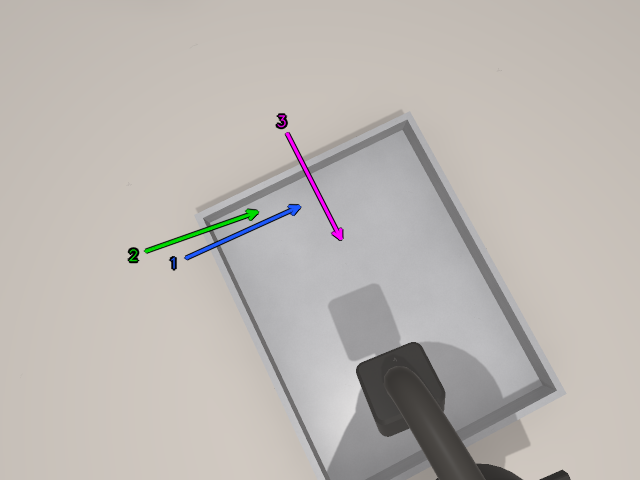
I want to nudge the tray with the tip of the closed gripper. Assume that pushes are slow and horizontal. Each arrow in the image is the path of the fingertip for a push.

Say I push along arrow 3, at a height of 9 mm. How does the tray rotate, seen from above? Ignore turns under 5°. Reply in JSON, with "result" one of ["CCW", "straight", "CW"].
{"result": "straight"}
